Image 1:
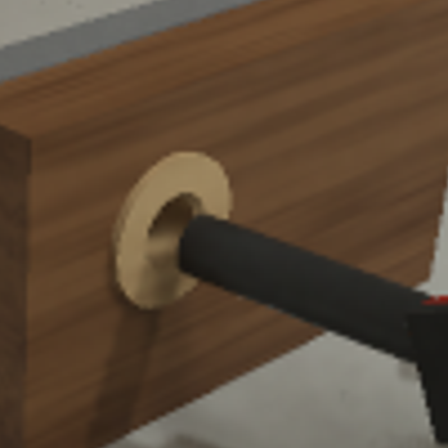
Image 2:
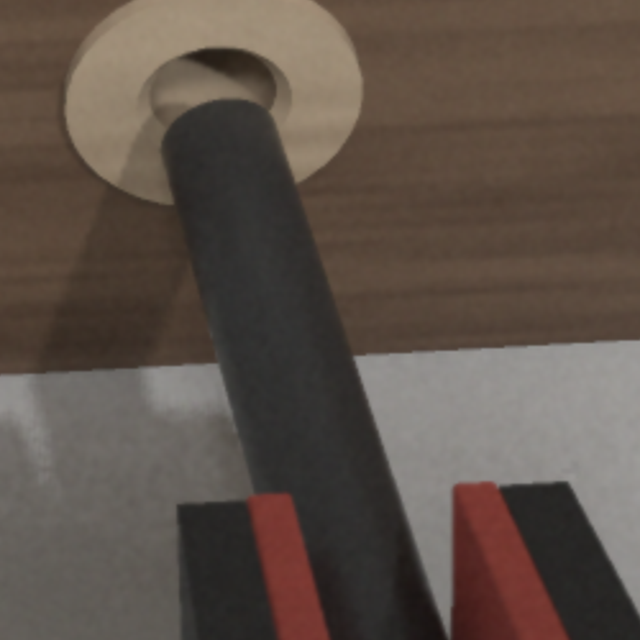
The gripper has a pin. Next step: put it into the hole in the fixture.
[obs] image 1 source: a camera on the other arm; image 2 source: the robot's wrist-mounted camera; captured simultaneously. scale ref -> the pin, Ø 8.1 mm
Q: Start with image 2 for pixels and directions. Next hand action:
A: Tilt the pin's back end 7° left, pivoting on its leading end. Then push it straight in.
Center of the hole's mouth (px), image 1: (175,232)
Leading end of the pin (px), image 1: (195,243)
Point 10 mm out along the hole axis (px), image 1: (235,261)
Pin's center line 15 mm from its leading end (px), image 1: (298,282)
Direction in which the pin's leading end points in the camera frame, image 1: [-0.73, -0.37, 0.58]
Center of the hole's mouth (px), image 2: (214,104)
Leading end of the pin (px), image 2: (219,142)
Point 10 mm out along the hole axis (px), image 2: (228,210)
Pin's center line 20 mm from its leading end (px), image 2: (288,368)
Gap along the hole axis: 3.5 mm
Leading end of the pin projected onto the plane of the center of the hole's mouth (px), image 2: (214,106)
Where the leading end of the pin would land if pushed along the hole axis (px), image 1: (175,234)
